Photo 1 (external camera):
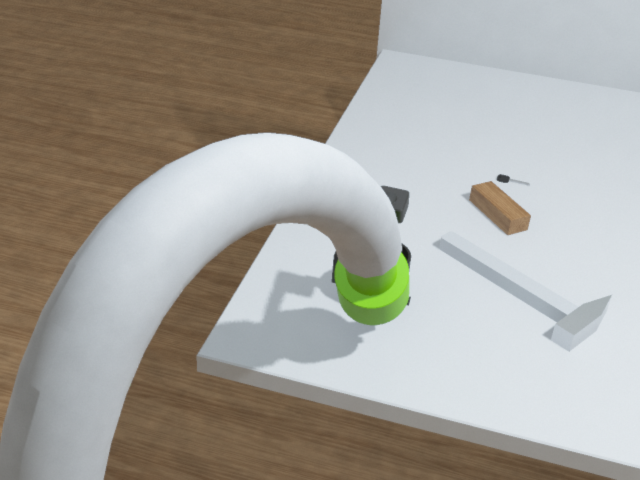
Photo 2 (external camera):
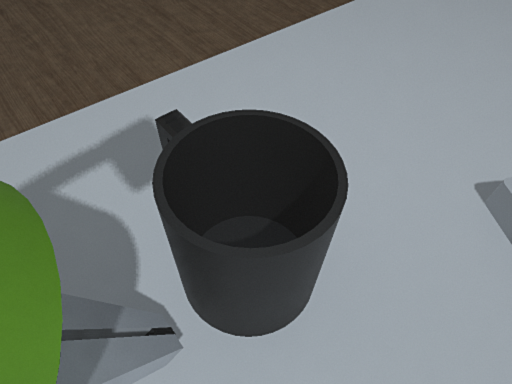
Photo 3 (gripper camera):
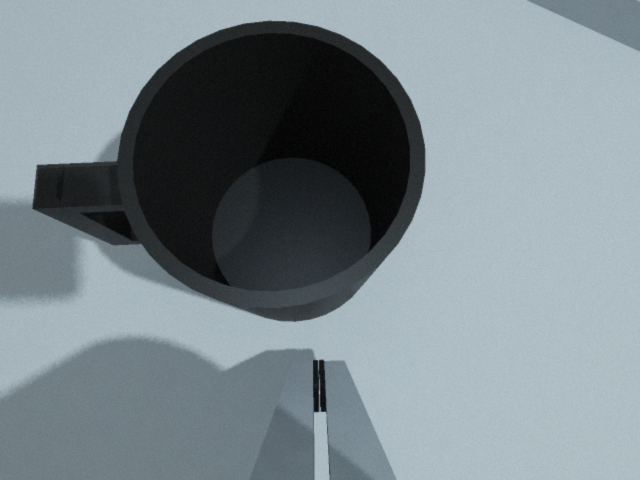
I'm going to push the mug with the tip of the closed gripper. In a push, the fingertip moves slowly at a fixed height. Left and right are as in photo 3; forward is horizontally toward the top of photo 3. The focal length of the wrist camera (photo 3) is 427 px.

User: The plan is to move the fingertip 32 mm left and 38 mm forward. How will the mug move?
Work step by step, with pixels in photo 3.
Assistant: The push goes from (318, 372) to (231, 263).
In photo 3, it goes mostly up.
The center of mass is at (267, 210). Projected to the push's height, it's at (272, 225).
The push's line passes left of the center of mass.
Pushing up, left of the center of mass, turns it clockwise.
Answer: It slides, and turns clockwise by about 20° (seen from above).

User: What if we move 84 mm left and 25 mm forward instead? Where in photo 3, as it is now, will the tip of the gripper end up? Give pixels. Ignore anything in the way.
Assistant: (83, 300)

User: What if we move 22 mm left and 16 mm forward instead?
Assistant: (256, 325)

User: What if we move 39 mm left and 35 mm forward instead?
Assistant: (211, 271)

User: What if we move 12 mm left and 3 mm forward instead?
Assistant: (283, 362)
